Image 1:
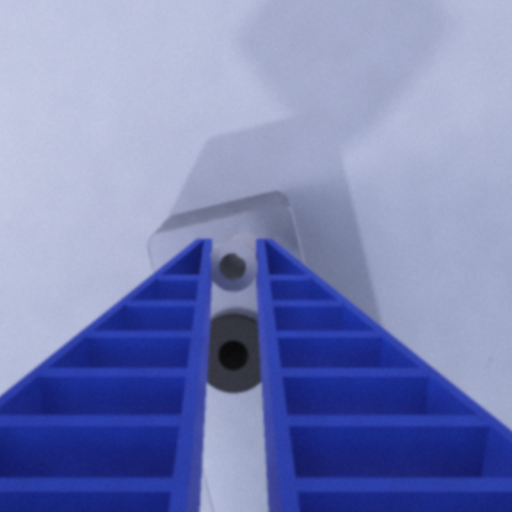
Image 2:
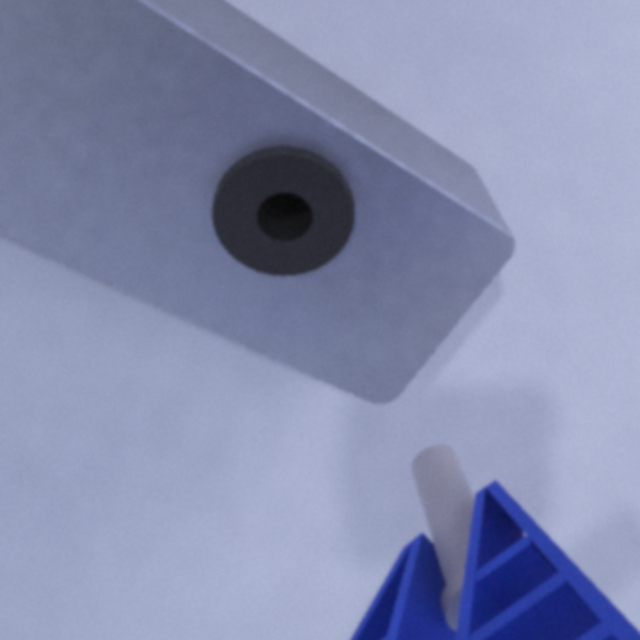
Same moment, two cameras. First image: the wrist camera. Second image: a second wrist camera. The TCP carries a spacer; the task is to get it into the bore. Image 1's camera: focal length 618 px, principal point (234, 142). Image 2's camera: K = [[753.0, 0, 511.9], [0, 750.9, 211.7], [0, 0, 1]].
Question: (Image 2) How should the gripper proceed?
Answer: Tilt the spacer's tail end 5° left, pivoting on its tip. Shift the spacer 18.3 mm left and 30.6 mm to the near side. Then slide it straight in.
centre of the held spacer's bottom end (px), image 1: (245, 247)
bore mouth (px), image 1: (233, 355)
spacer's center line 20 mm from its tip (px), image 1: (235, 262)
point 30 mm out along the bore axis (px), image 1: (228, 404)
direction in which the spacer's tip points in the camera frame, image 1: [0.11, 0.02, 0.99]
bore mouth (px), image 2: (285, 217)
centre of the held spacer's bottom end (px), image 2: (434, 464)
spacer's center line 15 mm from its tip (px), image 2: (462, 541)
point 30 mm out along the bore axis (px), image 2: (278, 317)
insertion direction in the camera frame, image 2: [-0.24, -0.41, 0.88]
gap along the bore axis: 27.0 mm
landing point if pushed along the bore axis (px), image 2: (412, 359)
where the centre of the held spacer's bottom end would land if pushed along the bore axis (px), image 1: (246, 228)

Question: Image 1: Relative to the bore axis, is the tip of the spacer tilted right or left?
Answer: right
